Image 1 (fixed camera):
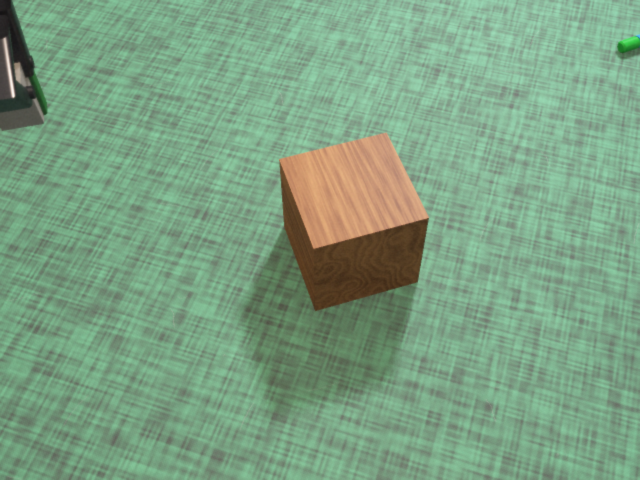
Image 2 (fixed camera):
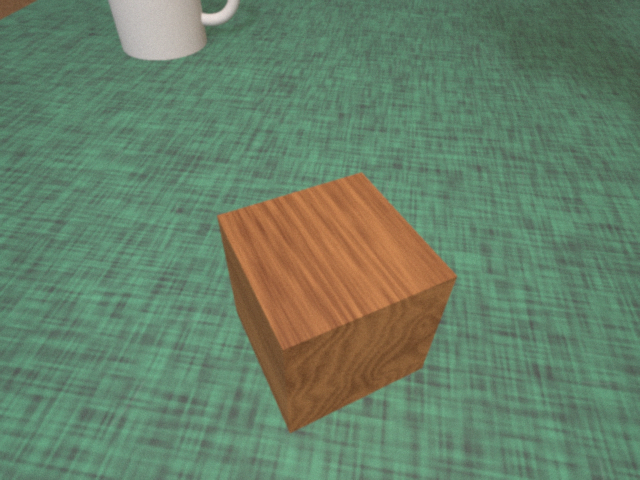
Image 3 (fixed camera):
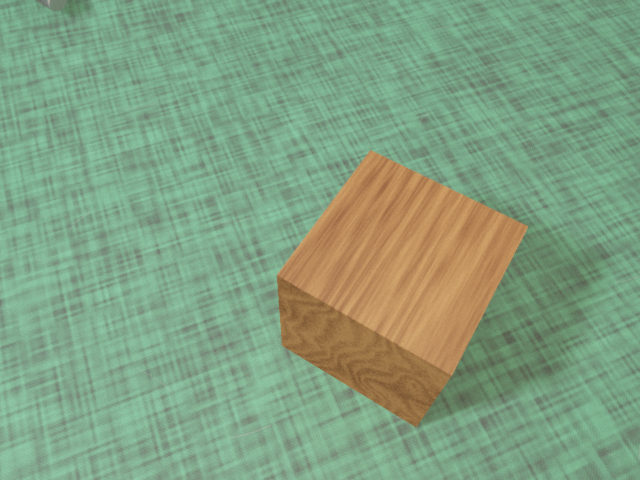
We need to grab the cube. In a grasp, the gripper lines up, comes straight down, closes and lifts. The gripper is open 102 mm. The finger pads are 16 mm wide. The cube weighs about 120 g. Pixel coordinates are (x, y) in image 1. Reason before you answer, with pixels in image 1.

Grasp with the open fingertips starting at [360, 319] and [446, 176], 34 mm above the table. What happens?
Way in: clear.
The fingers overlap it by 25 mm from their tips.
They meet a corner or a slope.
That's too steep for friction to hold.
Answer: It slips out as the fingers close.
